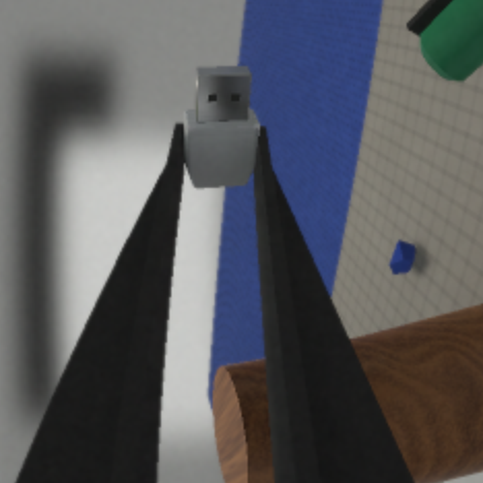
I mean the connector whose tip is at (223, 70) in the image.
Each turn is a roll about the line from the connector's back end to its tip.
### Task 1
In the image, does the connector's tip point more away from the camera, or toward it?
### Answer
Toward
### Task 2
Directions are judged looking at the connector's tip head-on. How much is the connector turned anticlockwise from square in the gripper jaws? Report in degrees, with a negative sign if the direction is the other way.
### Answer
10
